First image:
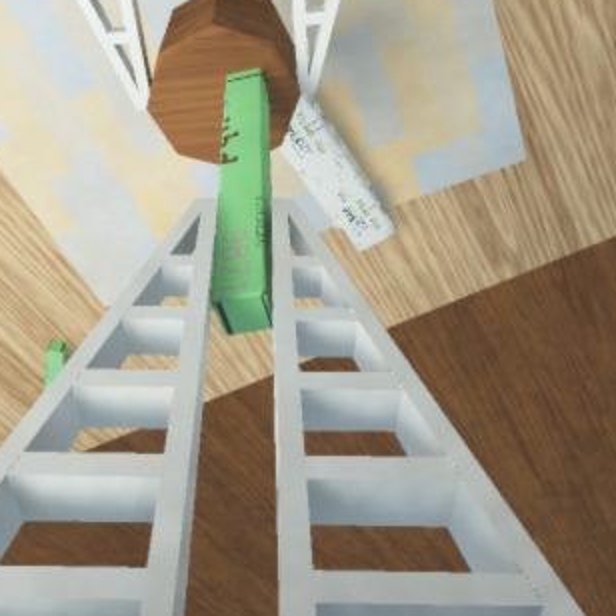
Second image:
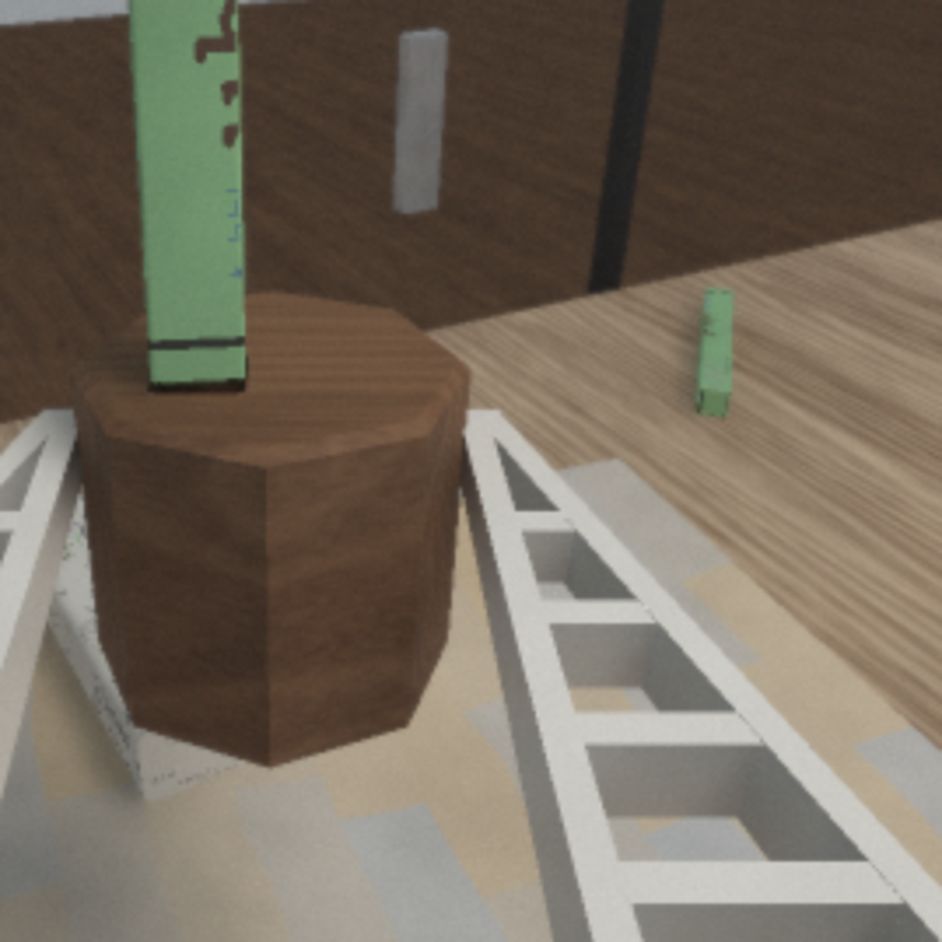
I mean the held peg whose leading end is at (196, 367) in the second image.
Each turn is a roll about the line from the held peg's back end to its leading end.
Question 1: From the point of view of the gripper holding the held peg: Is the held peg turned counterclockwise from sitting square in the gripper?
Yes
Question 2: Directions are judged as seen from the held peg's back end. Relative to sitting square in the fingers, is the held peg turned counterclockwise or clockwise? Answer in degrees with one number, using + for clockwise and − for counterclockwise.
-14
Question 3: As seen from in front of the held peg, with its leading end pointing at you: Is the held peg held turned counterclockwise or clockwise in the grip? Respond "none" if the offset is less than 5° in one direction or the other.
Clockwise
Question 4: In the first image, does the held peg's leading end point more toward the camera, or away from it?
Away
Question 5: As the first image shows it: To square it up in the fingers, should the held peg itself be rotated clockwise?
Yes
